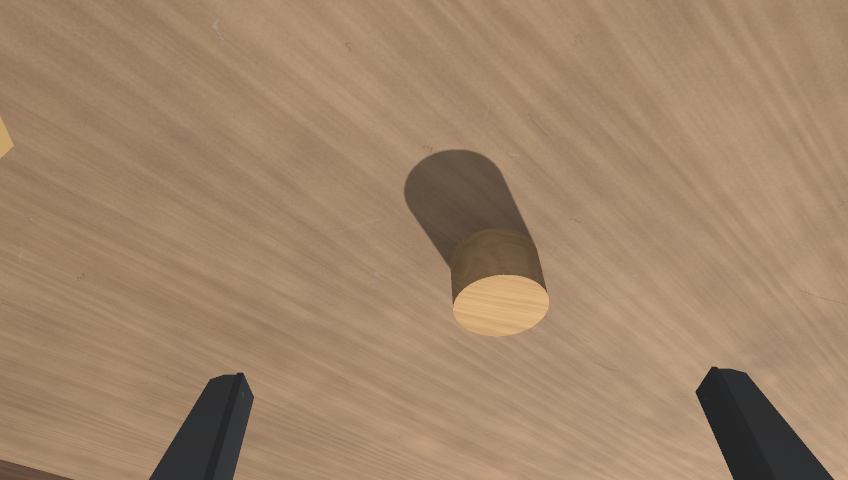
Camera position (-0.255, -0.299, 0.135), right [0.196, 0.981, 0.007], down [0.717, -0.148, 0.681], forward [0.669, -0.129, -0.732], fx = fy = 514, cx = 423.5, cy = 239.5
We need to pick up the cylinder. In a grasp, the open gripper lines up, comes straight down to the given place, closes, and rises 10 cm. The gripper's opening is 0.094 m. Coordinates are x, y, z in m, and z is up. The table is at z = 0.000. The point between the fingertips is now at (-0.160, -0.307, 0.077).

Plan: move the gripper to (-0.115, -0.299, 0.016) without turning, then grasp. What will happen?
It's held firmly, and lifts cleanly.

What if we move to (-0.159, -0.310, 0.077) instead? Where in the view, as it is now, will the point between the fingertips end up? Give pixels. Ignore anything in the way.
(462, 386)

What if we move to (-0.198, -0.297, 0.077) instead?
(506, 245)

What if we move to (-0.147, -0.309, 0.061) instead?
(466, 354)
